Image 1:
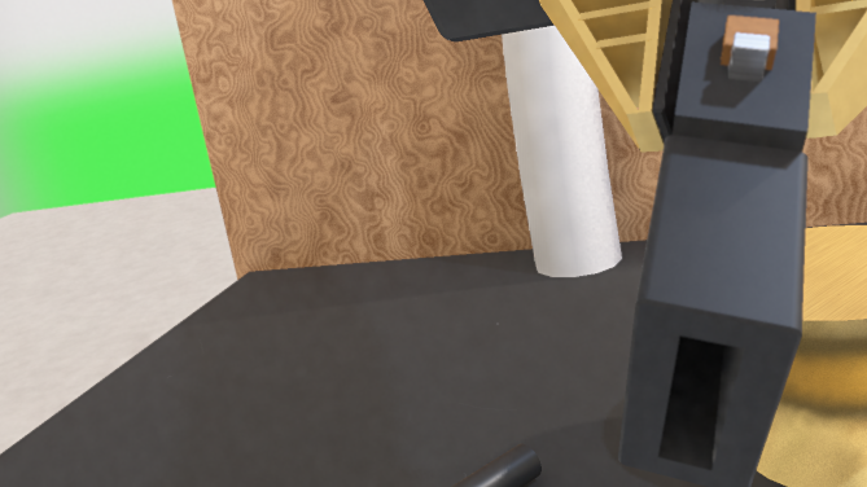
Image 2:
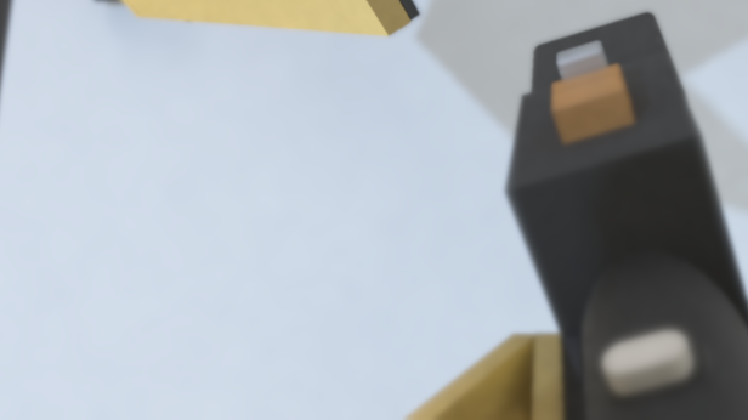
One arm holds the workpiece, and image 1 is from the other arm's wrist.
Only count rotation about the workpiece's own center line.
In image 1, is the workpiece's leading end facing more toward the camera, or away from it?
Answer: Toward
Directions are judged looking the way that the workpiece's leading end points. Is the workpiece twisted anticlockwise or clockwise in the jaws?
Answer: Anticlockwise
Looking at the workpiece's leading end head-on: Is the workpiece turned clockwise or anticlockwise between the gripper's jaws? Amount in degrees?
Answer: Clockwise, 18.7°
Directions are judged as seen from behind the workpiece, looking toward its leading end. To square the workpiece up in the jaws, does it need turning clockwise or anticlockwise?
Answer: Clockwise
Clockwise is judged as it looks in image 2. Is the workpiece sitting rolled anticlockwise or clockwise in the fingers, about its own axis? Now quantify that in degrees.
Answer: Anticlockwise, 18.7°
